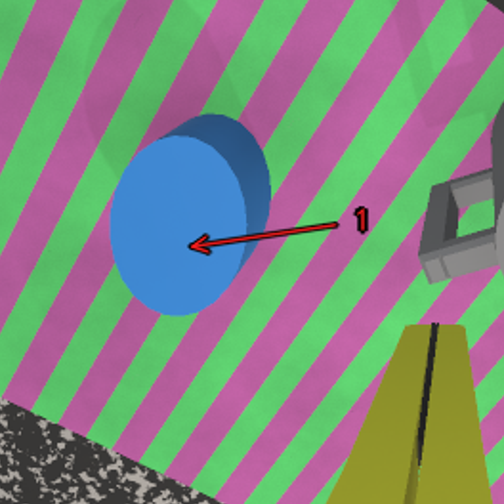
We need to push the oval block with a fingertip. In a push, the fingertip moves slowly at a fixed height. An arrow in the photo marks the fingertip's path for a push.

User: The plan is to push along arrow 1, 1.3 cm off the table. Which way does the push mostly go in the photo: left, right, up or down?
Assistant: left

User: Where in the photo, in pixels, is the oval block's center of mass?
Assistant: (194, 214)

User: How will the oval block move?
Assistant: It slides, and turns clockwise by about 40° (seen from above).
